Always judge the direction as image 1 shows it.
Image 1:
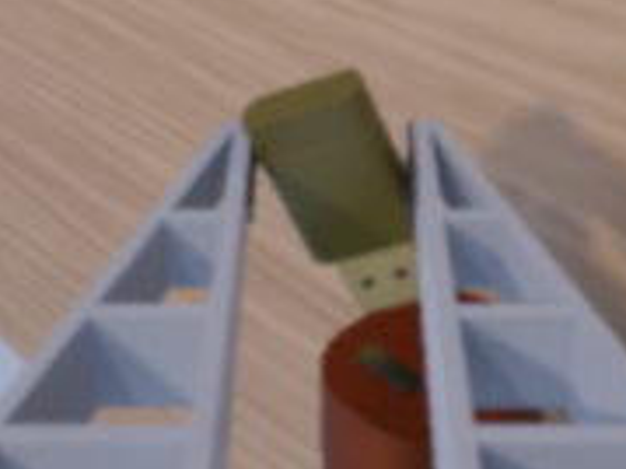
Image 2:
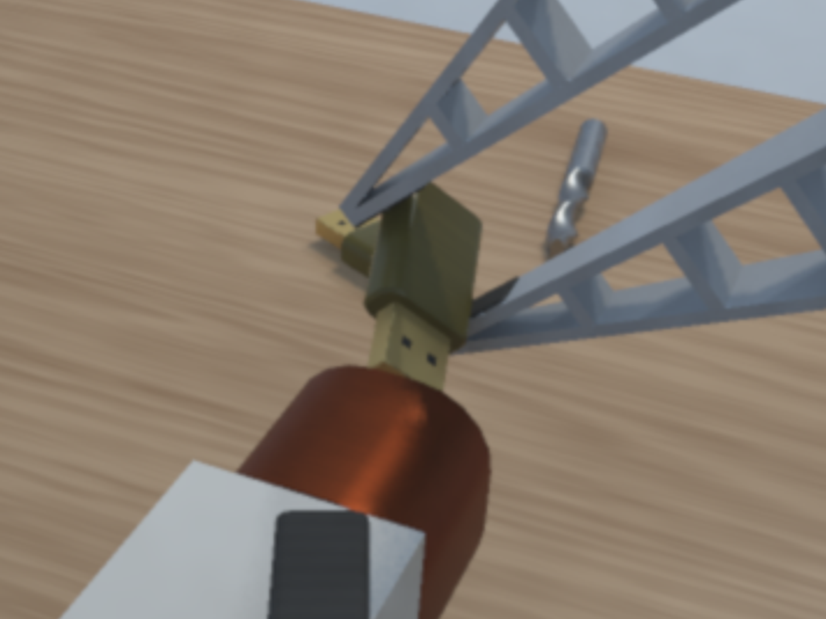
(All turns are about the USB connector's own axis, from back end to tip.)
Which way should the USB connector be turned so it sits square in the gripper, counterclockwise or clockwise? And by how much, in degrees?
3° counterclockwise
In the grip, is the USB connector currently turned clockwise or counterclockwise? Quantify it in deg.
3° clockwise
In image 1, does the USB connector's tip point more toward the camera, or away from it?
away
